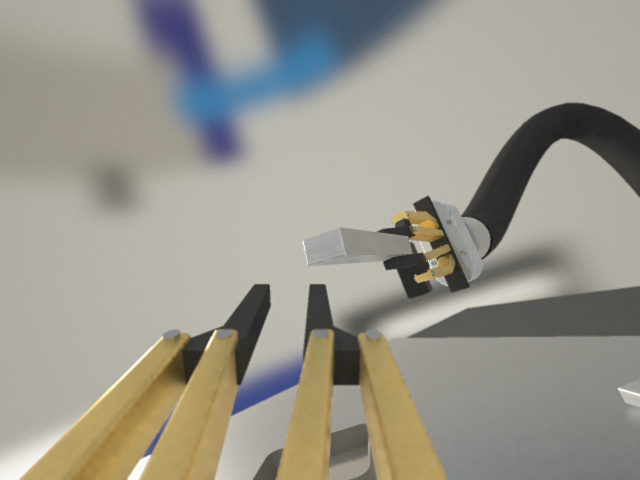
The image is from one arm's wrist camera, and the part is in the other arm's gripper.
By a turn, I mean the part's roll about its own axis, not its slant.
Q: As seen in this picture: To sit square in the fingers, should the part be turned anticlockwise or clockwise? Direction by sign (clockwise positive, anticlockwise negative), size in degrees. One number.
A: -7

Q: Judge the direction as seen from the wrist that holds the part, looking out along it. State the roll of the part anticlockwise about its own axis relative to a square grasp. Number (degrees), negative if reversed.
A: 7
